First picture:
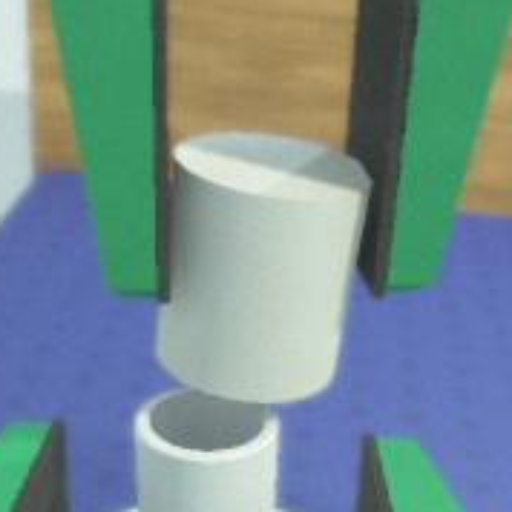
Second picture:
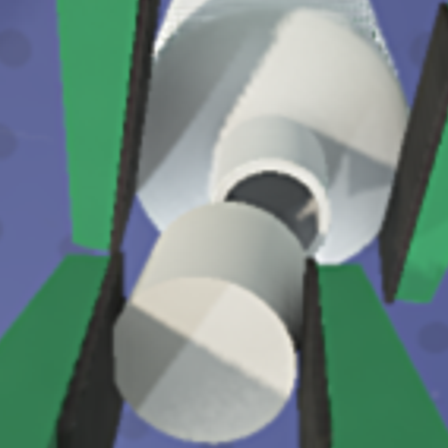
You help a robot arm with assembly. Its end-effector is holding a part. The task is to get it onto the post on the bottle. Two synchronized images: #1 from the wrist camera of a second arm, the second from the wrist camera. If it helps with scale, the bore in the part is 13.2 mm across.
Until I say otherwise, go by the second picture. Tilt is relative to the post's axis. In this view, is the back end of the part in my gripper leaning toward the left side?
Yes
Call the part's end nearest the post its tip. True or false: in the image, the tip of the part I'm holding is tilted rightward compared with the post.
True
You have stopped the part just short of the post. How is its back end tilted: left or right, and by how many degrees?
Left, 5.9°
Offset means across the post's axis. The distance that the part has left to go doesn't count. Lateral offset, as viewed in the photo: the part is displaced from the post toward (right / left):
Left
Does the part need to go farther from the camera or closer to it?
Closer to the camera, by 5 mm.
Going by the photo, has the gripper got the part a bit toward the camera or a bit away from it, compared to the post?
A bit away from the camera, 5 mm.
